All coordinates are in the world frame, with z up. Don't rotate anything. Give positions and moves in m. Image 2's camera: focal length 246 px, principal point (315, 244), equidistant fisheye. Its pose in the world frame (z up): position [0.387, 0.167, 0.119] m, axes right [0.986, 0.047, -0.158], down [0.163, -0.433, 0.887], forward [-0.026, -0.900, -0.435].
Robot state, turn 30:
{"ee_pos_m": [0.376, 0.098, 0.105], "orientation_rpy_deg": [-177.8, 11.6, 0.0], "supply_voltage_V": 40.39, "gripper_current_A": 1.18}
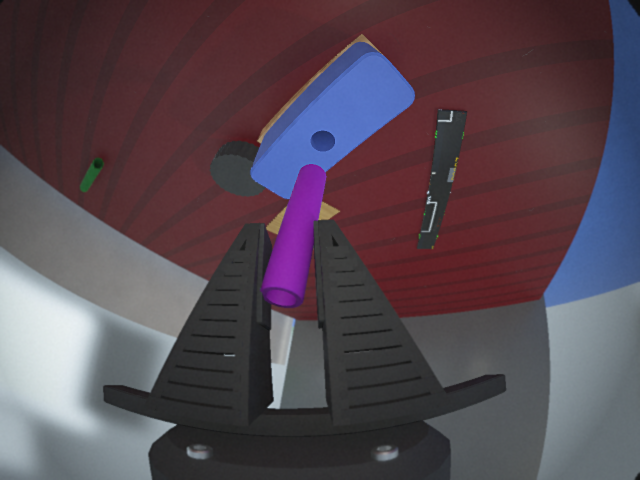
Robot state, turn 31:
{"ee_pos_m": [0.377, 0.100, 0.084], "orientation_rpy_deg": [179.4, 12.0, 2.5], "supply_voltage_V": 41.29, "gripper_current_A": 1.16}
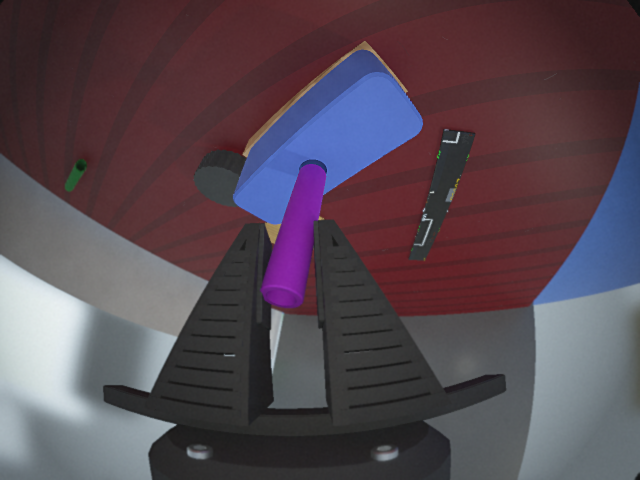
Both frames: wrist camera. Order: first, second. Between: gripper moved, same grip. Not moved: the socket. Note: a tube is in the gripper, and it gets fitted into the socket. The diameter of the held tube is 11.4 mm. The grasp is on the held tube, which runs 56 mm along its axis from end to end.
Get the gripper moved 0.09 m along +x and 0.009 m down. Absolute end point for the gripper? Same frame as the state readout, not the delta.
[0.467, 0.100, 0.075]

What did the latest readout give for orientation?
[179.4, 12.0, 2.5]

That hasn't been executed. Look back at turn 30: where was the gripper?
[0.376, 0.098, 0.105]

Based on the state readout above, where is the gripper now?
[0.377, 0.100, 0.084]
